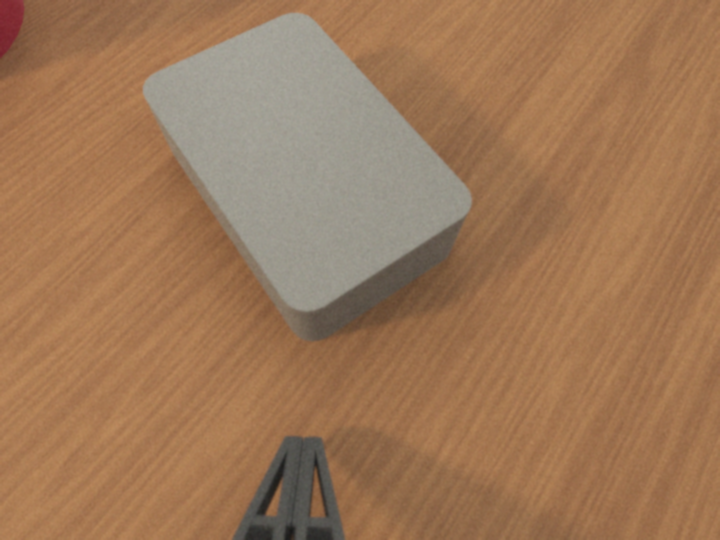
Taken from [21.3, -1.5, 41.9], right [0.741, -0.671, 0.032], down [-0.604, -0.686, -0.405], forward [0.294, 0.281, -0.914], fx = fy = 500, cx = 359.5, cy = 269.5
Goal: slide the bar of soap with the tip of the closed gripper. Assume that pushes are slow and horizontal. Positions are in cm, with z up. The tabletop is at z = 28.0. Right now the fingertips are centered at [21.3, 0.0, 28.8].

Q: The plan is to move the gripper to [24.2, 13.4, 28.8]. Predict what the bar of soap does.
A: It slides along with almost no turn.
